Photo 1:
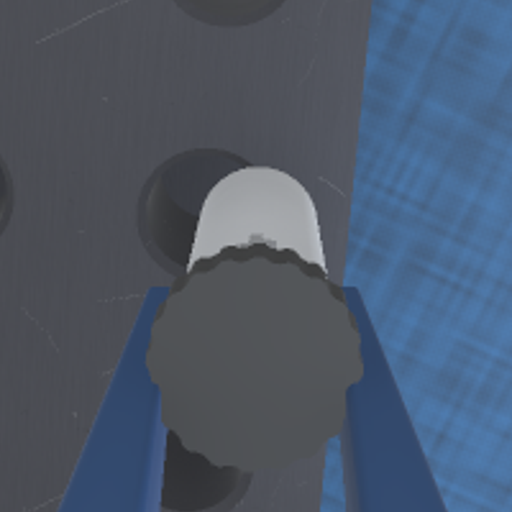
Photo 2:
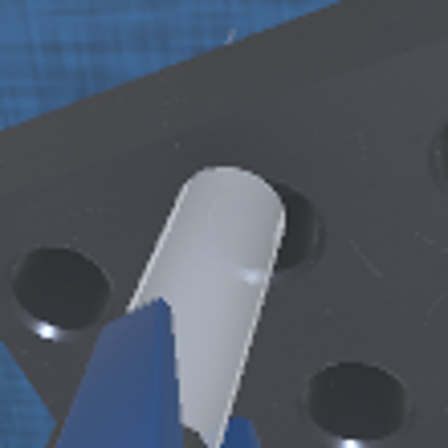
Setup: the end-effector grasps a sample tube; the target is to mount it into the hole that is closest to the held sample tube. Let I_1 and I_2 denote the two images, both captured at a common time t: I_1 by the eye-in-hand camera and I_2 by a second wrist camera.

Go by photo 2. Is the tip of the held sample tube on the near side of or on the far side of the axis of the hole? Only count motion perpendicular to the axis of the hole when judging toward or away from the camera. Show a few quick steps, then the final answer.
Photo 2: leading end at x=232, y=209, hole at x=261, y=231
Photo 1: leading end at x=258, y=223, hole at x=206, y=216
Let g be the gap along the axis, d the offset away from photo 2's camera, and s the offset to the right in photo 2
s ≈ -6.5 mm
In photo 2 it looks -3.0 mm out along the axis: 0.58 g + 0.81 d + 0.02 s = -3.0
In photo 1 it looks 0.1 mm out along the axis: 0.33 g - 0.51 d + 0.79 s = 0.1
Solving: g = 4.9 mm, d = -7.1 mm
Answer: near side
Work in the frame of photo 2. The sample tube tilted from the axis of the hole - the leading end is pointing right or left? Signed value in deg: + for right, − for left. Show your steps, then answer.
Leading end at x=232, y=209
30 mm back along its center line: x=193, y=314
If it were straight, that would be at x=207, y=309
The difference has a component of 12.9 px left
At about 5.97 px/mm, that's 12.9 / 5.97 = 2.2 mm
Its rear end leans asin(2.2 / 30) = 4° that way, so its leading end points right
Answer: +4
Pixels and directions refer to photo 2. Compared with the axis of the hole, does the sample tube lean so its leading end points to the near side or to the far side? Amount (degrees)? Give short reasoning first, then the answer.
If it were straight, the sample tube would be seen about 35° from end-on
It's seen about 39° from end-on
Its rear end leans 39 - 35 = 4° to the far side, so its leading end points to the near side
Answer: 4° to the near side
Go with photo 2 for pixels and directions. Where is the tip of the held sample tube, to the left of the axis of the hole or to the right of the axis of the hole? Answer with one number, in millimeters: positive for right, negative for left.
-6.5
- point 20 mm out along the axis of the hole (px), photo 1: x=201, y=257
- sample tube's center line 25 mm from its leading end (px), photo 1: x=257, y=263
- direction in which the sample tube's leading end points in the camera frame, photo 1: [0.01, -0.03, 1.00]
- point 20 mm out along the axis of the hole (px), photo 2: x=249, y=294
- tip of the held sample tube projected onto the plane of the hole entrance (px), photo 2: x=236, y=195
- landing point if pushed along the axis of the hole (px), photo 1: x=258, y=214
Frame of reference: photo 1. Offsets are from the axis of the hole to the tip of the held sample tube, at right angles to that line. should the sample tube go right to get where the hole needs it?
no
